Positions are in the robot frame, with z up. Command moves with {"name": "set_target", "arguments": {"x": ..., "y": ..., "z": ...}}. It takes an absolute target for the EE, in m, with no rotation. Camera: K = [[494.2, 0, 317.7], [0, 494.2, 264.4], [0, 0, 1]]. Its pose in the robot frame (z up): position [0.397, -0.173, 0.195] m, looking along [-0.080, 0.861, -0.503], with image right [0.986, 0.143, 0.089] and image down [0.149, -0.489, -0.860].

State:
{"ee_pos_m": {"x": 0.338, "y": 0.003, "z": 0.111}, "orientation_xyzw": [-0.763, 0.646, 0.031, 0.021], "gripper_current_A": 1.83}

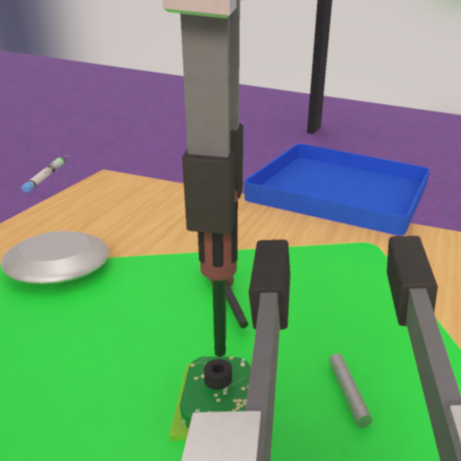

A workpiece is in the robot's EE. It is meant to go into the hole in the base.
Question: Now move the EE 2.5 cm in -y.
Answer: {"name": "set_target", "arguments": {"x": 0.338, "y": -0.022, "z": 0.111}}

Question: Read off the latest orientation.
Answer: [-0.763, 0.646, 0.031, 0.021]
